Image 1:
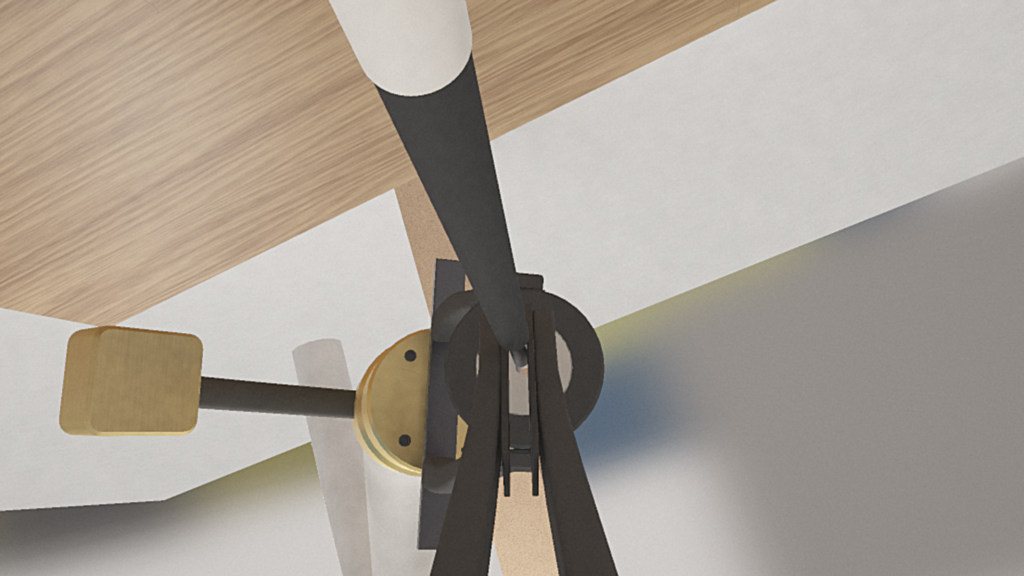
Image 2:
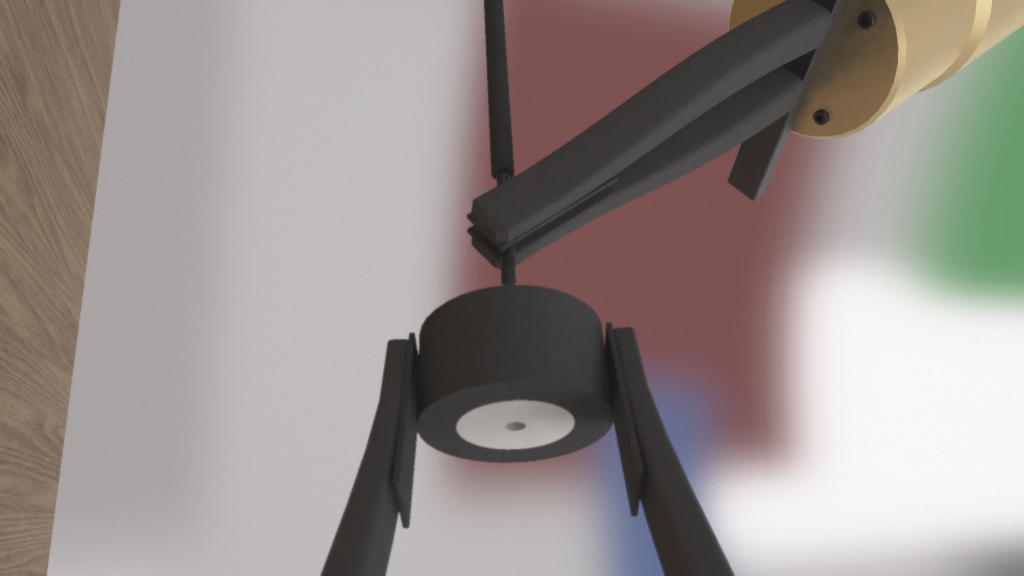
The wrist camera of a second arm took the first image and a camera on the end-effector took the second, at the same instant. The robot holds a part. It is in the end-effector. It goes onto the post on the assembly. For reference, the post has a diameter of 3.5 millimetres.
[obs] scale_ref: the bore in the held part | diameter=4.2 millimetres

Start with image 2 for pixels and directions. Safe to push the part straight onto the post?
Yes. It's lined up and straight, so guide it straight on.

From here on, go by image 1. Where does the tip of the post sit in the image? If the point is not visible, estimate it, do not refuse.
[521, 359]

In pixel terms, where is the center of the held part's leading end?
[523, 366]

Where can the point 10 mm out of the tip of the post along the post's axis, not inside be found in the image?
[523, 365]

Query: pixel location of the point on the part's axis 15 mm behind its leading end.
[526, 373]

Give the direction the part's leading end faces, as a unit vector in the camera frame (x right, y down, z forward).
[-0.06, -0.22, -0.97]

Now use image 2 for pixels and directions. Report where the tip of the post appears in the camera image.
[508, 284]

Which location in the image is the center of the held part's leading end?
[510, 334]

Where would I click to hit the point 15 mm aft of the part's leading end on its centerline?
[514, 397]

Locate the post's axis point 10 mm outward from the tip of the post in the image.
[511, 322]

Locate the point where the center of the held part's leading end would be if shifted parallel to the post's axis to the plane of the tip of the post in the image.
[508, 284]

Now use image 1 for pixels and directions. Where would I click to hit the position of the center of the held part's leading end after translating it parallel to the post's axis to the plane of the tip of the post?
[521, 359]

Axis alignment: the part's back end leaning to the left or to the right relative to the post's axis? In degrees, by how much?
0°
